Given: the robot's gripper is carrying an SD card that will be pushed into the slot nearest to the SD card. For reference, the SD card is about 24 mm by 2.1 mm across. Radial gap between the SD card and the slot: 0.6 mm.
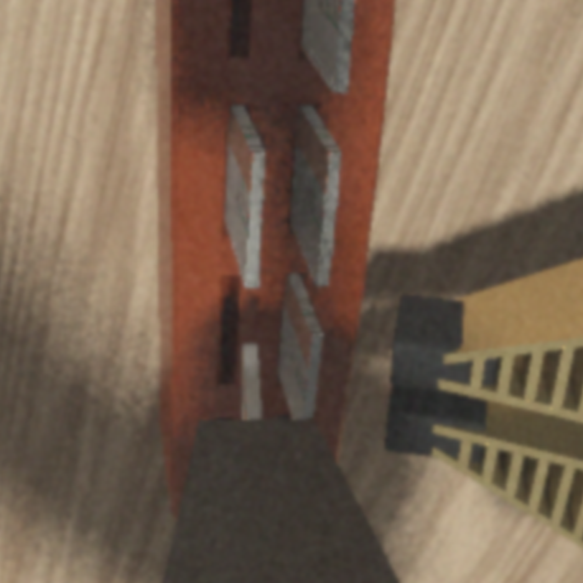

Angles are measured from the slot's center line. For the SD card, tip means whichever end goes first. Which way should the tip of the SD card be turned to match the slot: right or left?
Left
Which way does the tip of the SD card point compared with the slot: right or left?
Right
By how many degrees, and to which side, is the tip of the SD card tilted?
7.0° to the right
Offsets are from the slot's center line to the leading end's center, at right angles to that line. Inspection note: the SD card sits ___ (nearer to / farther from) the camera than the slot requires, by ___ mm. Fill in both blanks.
Nearer to, 6 mm
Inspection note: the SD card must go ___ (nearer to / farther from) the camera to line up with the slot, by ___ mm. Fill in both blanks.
Farther from, 6 mm
